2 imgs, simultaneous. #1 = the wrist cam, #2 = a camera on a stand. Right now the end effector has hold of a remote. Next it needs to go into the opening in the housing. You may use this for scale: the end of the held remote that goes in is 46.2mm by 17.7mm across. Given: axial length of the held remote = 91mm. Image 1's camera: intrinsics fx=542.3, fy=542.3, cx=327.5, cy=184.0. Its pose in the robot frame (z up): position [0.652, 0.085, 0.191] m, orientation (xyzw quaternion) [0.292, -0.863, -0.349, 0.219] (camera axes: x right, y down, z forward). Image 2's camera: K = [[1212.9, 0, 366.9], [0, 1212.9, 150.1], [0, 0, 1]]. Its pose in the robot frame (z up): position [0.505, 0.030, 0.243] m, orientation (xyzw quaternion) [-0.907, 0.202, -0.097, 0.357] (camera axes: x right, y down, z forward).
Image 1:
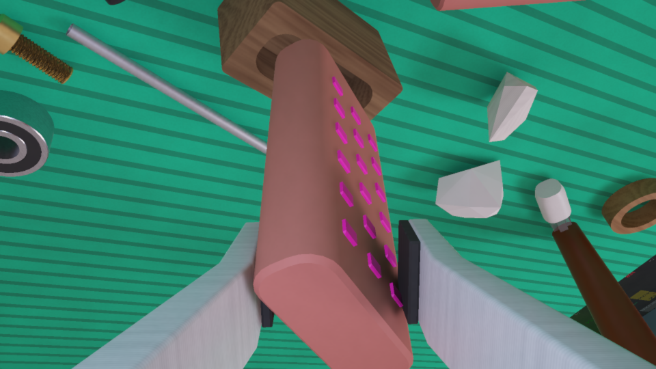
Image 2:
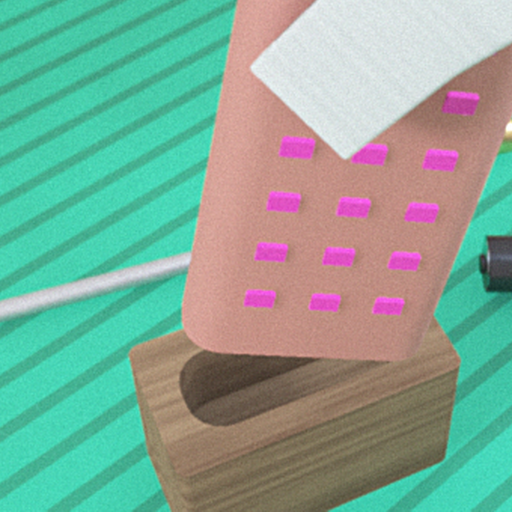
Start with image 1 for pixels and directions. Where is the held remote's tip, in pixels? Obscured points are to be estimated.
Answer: (327, 99)

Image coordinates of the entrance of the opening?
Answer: (317, 79)

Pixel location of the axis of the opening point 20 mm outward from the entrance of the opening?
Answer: (326, 116)

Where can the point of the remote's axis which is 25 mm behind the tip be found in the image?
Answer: (329, 143)

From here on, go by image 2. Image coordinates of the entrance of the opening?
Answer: (295, 357)

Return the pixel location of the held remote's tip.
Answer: (303, 323)

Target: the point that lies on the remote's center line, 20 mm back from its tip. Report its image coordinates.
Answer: (323, 252)

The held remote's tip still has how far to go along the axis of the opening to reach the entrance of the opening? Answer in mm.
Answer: 14.5 mm

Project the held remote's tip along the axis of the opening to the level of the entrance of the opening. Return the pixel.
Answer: (303, 365)

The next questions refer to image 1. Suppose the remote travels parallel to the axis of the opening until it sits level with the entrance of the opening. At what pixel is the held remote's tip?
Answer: (320, 73)

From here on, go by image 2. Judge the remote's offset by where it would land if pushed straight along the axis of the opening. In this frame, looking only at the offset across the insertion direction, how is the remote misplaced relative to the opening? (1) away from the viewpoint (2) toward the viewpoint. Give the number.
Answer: 2

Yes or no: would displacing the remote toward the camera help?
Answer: No

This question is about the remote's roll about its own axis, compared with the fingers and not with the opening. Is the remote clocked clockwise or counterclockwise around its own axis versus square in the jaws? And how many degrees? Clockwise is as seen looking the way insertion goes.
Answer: 29.0° counterclockwise

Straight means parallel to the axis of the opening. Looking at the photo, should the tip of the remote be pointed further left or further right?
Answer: It should be pointed further right.

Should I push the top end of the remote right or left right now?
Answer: Left

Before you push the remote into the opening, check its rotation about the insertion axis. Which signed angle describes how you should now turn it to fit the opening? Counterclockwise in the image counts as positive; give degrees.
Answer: +20.0°

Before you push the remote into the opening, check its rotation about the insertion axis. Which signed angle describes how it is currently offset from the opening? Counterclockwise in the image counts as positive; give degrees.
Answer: -20.0°

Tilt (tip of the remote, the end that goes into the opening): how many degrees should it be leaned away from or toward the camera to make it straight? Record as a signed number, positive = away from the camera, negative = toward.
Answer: 4.1°

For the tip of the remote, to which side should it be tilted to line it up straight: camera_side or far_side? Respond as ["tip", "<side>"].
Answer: ["tip", "far_side"]

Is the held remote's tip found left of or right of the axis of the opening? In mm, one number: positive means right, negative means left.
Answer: 1.7

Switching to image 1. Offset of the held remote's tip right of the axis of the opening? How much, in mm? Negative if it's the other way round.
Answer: 1.6

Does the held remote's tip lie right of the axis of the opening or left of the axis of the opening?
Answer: Right
